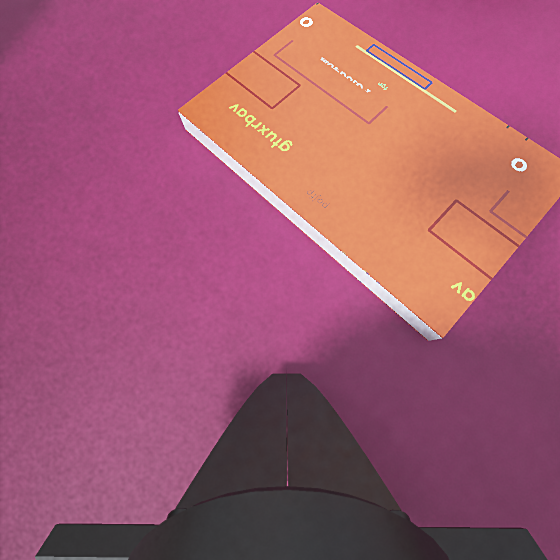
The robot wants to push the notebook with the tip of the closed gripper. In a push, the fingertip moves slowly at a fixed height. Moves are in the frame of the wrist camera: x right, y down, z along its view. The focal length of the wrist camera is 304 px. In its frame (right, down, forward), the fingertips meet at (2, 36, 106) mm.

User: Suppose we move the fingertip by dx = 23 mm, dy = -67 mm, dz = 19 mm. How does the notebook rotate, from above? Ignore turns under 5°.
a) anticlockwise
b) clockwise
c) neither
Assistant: c

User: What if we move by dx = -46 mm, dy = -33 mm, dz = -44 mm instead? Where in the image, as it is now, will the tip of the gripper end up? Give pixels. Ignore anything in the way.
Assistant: (66, 292)
